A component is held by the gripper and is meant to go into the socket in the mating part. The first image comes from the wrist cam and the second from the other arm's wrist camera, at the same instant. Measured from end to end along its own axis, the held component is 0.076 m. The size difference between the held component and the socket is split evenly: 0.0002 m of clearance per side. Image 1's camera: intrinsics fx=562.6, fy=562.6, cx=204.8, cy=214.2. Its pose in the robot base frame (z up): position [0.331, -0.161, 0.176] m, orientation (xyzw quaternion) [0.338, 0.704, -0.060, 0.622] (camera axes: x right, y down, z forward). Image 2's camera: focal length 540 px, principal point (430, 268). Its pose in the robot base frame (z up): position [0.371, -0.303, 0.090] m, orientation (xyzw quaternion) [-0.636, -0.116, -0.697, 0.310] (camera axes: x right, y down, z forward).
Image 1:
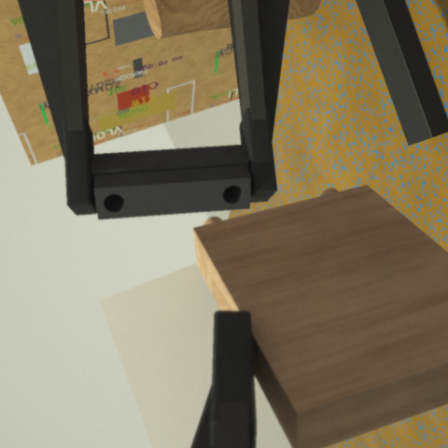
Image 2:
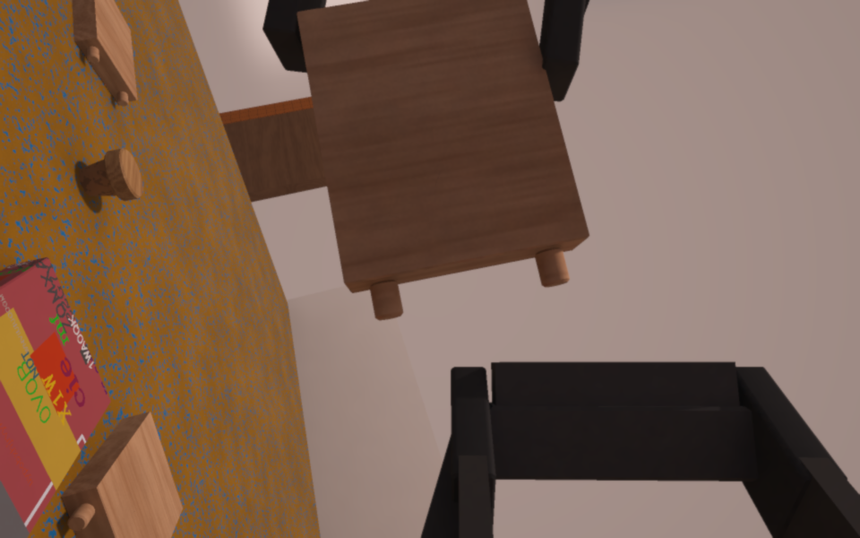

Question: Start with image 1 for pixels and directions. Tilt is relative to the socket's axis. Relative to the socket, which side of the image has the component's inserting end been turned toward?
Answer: Left

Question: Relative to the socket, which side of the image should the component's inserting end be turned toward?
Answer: Right

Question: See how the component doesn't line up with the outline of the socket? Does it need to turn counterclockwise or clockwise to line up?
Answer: clockwise

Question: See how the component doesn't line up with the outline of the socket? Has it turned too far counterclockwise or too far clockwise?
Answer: counterclockwise

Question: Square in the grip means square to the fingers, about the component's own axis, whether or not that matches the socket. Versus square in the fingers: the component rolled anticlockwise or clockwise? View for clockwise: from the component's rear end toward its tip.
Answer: Anticlockwise
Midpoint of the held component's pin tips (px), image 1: (271, 210)
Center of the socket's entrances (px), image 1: (174, 199)
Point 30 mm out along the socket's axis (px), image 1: (180, 250)
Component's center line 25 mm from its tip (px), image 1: (308, 254)
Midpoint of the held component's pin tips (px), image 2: (473, 301)
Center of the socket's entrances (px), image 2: (606, 362)
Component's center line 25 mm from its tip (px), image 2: (451, 198)
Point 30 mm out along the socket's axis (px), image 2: (598, 232)
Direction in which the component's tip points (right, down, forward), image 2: [0.20, 0.96, -0.18]
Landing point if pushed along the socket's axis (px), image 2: (474, 362)
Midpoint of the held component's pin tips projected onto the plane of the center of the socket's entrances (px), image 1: (262, 188)
